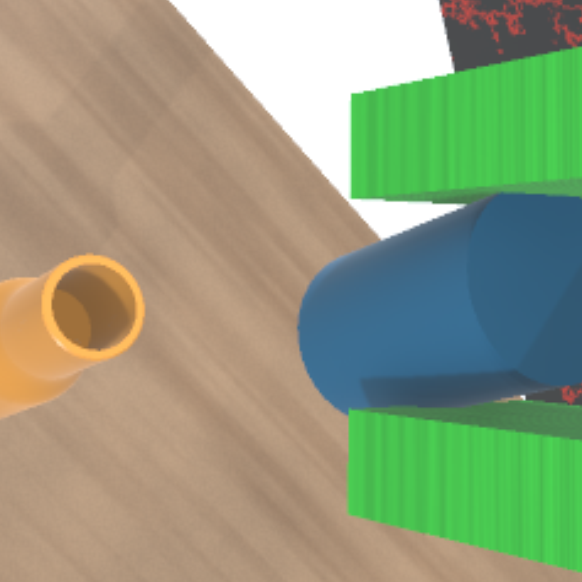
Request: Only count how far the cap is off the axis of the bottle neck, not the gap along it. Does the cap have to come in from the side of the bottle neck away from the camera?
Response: Yes
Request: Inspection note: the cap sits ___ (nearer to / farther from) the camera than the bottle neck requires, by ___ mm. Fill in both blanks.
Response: Farther from, 8.9 mm
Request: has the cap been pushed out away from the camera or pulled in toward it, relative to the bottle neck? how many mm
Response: pushed out away from the camera, 8.9 mm
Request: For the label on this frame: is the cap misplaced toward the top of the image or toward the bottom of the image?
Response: Bottom
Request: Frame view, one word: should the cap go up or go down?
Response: up
